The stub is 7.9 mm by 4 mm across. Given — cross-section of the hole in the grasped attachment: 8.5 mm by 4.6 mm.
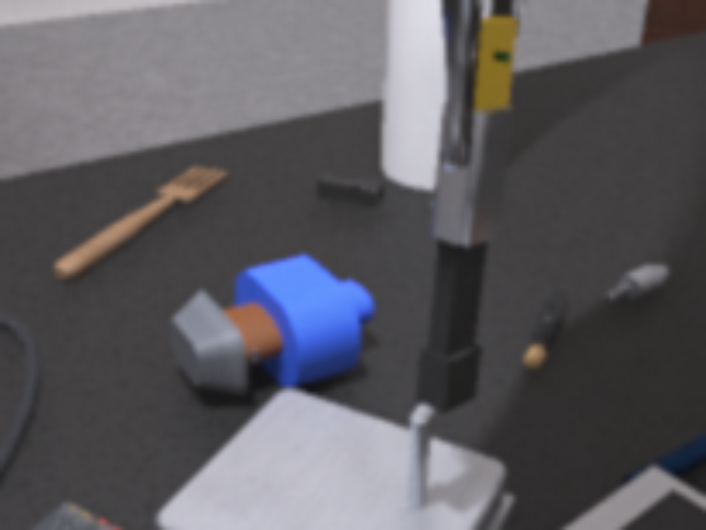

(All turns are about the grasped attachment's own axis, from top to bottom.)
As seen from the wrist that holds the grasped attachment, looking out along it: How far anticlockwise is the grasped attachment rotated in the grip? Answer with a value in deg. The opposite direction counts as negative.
-17
